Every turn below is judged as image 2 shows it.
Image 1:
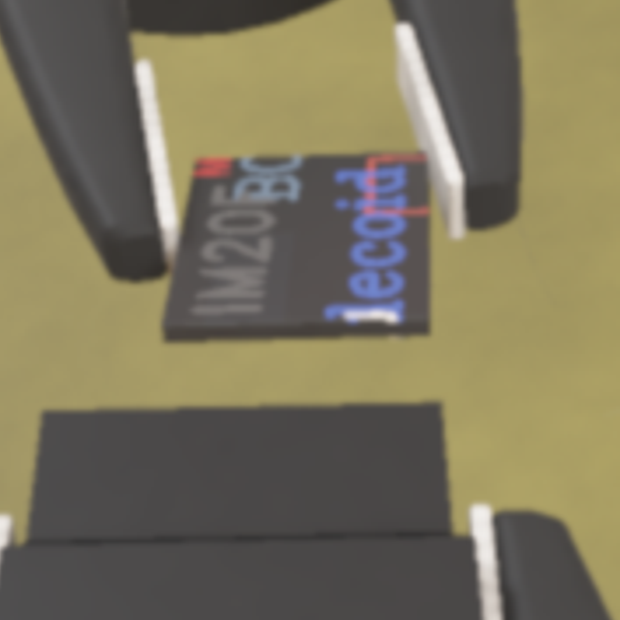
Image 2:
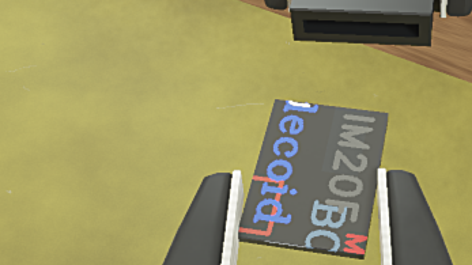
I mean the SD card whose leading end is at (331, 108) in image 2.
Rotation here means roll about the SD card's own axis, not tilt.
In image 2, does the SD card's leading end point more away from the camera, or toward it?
Away
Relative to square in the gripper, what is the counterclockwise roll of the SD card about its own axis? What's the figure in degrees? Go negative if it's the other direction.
2
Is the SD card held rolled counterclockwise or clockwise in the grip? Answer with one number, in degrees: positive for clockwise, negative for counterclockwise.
-2
